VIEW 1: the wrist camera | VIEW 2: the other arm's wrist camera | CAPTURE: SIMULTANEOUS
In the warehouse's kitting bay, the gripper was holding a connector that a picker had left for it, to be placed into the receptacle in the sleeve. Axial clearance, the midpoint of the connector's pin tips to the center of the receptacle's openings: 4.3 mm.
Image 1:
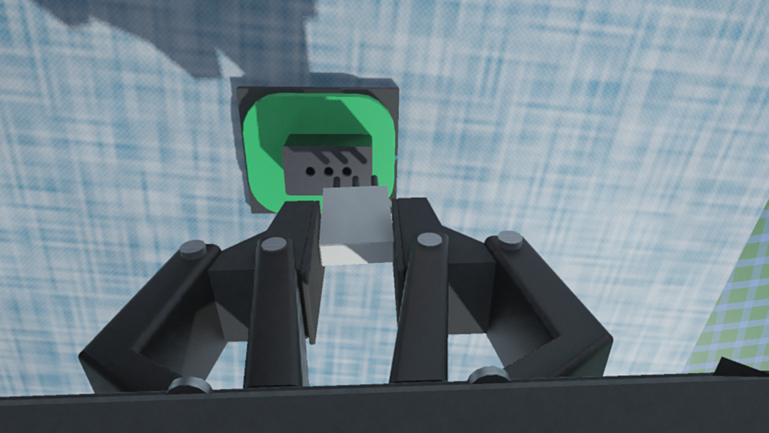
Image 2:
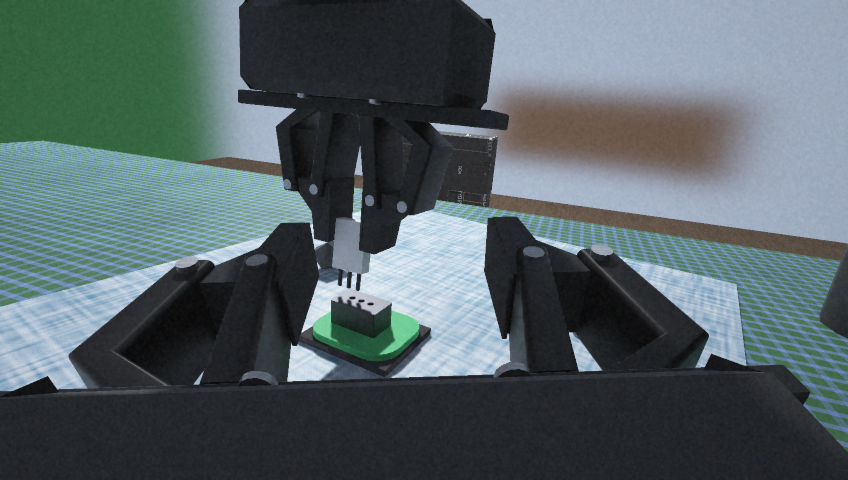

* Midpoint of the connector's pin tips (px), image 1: x=355, y=178
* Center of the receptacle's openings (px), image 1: x=328, y=171
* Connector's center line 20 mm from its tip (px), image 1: x=356, y=222
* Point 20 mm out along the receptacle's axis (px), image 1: x=322, y=201
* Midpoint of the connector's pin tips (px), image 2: x=348, y=287
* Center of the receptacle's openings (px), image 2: x=361, y=300
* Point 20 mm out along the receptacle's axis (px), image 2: x=362, y=260
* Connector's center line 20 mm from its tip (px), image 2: x=352, y=245
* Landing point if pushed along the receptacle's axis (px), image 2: x=348, y=295
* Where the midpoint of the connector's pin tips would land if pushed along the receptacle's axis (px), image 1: x=356, y=173
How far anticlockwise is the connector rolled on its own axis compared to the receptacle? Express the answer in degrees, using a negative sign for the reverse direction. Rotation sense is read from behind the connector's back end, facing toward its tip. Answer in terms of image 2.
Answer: 1.9
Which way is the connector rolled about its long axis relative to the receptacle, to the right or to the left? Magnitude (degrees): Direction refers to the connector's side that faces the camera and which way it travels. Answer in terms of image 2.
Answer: Right, 1.9 deg
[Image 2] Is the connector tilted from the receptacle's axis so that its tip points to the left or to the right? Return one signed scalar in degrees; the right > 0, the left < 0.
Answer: -4.4
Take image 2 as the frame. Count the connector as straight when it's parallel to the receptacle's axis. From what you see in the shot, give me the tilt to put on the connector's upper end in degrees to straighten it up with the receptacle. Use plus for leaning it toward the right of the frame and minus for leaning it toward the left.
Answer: -4.4°
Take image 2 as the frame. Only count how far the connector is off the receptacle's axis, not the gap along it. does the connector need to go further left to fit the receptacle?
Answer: no
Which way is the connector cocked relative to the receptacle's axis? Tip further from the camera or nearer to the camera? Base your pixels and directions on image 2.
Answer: Nearer
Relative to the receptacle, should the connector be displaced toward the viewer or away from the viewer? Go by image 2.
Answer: Toward the viewer
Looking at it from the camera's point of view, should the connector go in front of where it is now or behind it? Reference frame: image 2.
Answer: front
